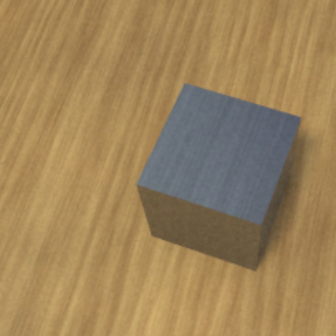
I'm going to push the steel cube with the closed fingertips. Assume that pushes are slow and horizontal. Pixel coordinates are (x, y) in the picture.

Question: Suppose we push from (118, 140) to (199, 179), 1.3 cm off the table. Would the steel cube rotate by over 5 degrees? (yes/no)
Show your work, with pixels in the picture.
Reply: In the picture, it goes mostly right.
The center of mass is at (221, 180). Projected to the push's height, it's at (221, 188).
The push's line passes through the center of mass.
Pushing right, through the center of mass, slides it with almost no turn.
Answer: no
